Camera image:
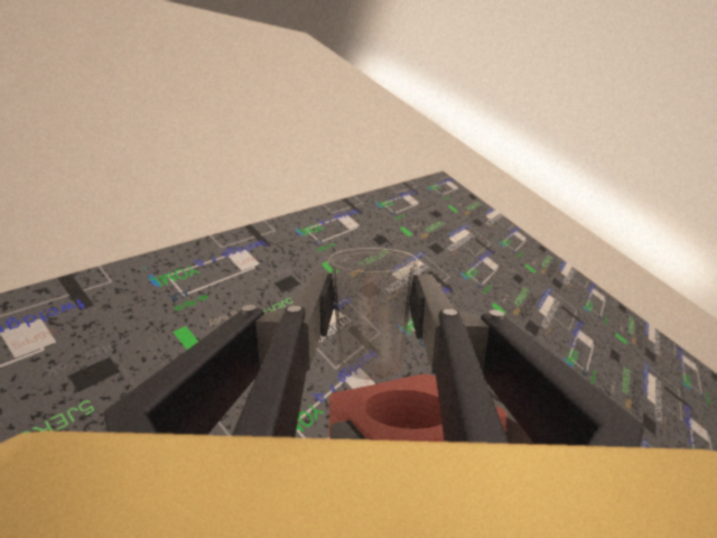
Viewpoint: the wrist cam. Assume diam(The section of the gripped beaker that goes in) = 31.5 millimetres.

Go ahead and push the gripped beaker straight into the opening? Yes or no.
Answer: No. Tilt the gripped beaker's back end 13.4° away from the viewer, pivoting on its tip. Shift the gripped beaker 18 mm to the right. Then guide it straight in.
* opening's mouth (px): [407, 407]
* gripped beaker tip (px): [370, 361]
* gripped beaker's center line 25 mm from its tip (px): [371, 315]
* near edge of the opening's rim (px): [409, 428]
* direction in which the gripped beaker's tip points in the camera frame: [-0.01, 0.96, 0.29]
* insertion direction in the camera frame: [-0.01, 1.00, 0.06]
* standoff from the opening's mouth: 22 mm
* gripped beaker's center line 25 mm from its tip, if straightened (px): [371, 311]
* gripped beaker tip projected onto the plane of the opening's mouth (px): [370, 405]
